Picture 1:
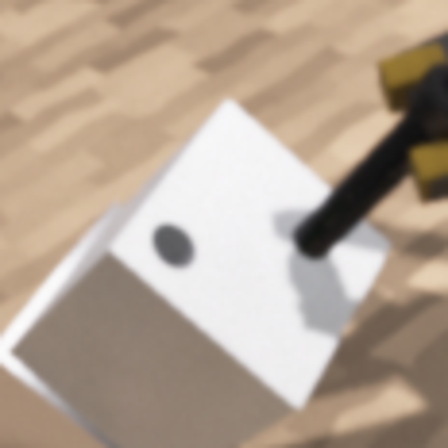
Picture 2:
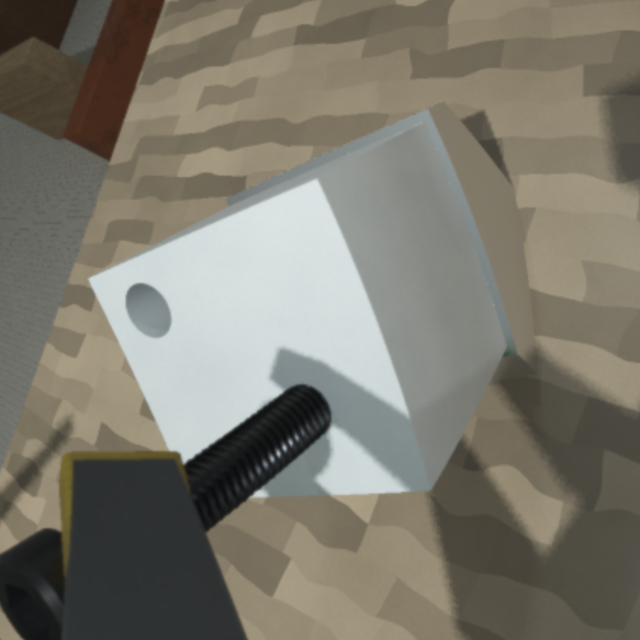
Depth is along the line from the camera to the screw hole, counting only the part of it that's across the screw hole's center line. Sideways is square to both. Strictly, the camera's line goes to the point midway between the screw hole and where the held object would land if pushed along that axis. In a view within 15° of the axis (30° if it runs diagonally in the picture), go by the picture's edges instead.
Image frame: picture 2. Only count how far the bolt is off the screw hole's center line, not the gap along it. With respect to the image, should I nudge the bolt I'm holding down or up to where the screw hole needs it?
up
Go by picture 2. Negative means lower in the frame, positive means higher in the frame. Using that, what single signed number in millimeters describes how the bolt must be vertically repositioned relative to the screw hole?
+37.7 mm
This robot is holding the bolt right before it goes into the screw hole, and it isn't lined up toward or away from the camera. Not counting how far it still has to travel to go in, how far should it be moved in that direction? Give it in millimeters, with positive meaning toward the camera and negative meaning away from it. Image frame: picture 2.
-21.2 mm
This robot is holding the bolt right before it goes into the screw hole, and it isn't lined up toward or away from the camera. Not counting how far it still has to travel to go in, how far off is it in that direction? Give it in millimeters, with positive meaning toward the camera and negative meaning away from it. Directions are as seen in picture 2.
+21.2 mm
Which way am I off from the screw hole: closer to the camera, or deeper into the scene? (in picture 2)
Closer to the camera.
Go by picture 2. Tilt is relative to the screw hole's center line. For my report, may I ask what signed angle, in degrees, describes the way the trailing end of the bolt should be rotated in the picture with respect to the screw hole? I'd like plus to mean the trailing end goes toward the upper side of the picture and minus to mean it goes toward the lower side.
-4.8°
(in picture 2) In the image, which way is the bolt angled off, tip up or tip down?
Tip down
